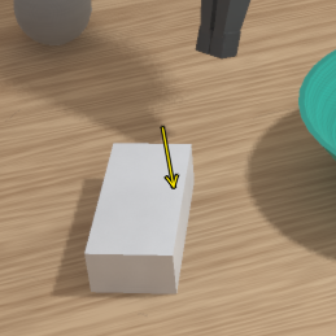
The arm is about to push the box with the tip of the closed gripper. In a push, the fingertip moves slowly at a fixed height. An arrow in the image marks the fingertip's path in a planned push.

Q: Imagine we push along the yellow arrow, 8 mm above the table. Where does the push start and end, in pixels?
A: From (162, 127) to (173, 186)

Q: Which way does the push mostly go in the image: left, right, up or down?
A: down

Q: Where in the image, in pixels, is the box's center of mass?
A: (143, 214)

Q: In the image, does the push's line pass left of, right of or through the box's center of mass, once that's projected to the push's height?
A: Right of it

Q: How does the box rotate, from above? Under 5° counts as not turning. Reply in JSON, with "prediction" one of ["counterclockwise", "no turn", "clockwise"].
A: {"prediction": "clockwise"}
